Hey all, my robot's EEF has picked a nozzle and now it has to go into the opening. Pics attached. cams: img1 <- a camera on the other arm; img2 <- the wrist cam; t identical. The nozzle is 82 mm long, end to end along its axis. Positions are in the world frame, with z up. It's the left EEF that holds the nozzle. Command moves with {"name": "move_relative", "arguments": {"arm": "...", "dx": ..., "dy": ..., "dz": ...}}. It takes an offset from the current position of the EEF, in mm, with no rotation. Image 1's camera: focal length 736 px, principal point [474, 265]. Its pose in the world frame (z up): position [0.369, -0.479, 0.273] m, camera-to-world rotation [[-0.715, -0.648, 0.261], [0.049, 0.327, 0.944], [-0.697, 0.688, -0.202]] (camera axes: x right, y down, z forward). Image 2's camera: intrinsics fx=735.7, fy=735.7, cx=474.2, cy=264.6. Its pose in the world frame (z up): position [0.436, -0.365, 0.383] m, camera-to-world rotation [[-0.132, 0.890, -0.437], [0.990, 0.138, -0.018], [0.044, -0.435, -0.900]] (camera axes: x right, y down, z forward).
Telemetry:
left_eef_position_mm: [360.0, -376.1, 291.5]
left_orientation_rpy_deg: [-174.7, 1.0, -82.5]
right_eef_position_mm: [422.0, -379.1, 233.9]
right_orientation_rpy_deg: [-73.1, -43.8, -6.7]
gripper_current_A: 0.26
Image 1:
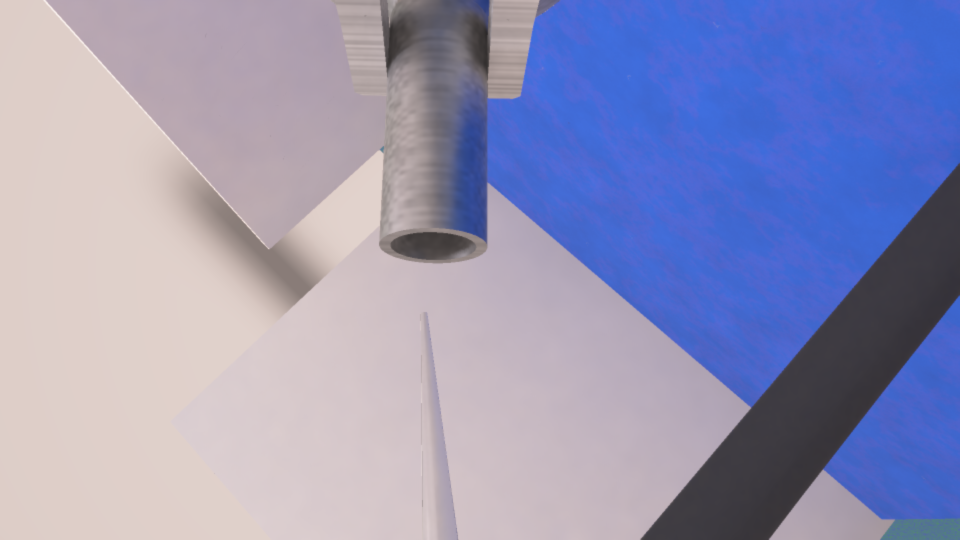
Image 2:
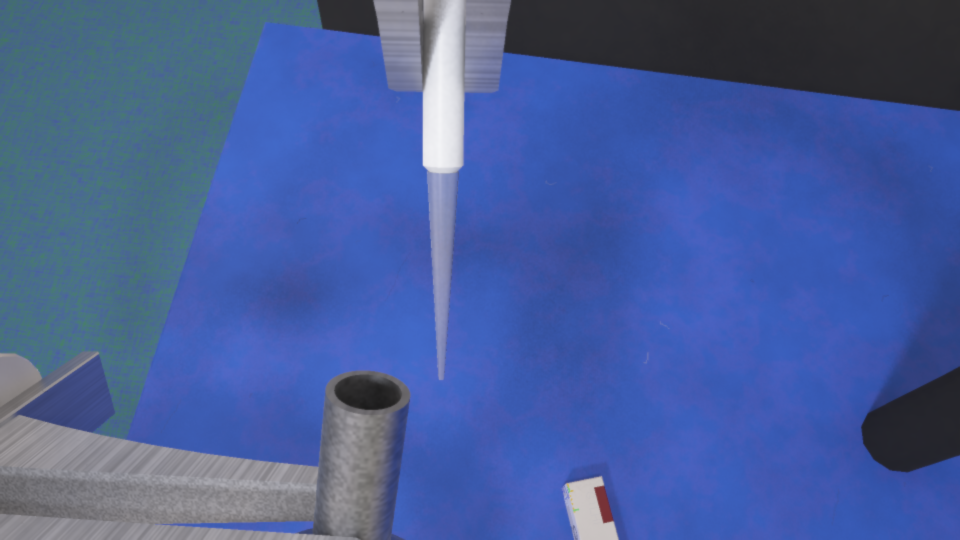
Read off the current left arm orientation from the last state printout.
[-174.7, 1.0, -82.5]

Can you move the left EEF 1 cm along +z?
{"name": "move_relative", "arguments": {"arm": "left", "dx": 0.0, "dy": 0.0, "dz": 10.0}}

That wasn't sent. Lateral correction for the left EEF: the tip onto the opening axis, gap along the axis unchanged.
{"name": "move_relative", "arguments": {"arm": "left", "dx": -2.1, "dy": -12.6, "dz": -1.6}}
